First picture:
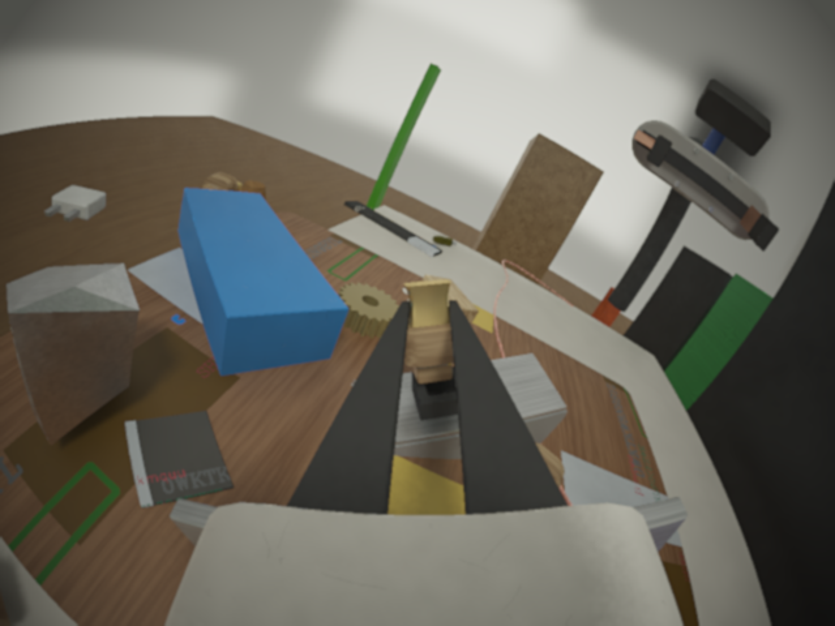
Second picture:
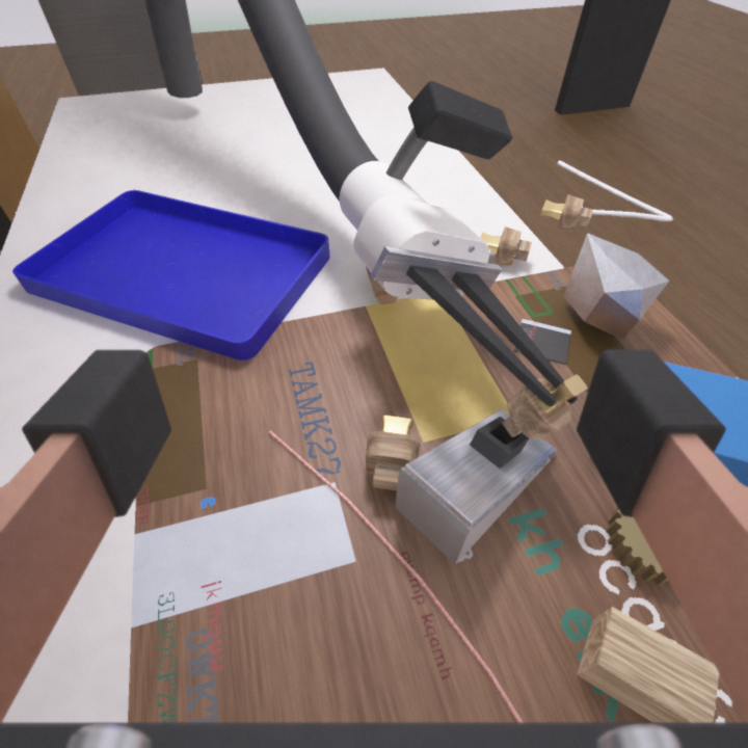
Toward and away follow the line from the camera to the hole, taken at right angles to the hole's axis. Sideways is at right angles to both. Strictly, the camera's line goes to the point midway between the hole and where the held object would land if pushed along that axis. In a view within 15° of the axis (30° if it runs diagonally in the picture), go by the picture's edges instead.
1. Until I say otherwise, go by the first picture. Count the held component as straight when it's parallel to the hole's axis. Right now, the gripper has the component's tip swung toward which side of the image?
Right
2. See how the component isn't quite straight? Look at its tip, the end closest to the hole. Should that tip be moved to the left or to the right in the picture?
Left
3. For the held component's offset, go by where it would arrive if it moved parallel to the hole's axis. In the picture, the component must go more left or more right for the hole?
More right
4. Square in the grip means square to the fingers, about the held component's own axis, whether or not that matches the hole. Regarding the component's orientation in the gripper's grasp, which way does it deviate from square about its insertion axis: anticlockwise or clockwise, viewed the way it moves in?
Anticlockwise
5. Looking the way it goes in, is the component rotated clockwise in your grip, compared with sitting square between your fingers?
No
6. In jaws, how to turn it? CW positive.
+13°
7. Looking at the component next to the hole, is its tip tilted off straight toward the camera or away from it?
Its tip is tilted off toward the camera.
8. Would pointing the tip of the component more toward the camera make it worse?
Yes
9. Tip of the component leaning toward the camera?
Yes
